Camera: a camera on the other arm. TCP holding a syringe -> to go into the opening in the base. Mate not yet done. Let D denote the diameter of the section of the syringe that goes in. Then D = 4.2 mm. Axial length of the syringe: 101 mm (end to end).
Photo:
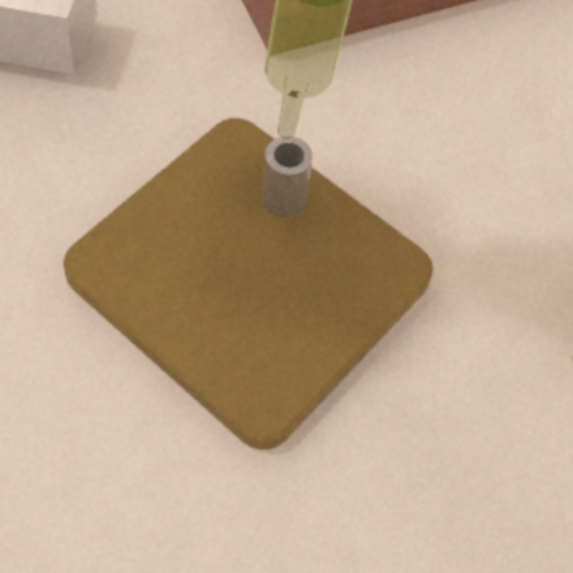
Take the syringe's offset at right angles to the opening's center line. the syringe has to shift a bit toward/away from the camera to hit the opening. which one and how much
away, 6.4 mm
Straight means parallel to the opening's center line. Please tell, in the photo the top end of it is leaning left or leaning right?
right
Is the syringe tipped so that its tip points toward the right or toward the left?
Its tip points toward the left.
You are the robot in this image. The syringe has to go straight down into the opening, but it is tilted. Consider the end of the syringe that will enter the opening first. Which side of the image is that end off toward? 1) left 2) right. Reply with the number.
1
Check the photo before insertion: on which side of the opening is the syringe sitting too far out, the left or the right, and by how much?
The left, 1.1 mm
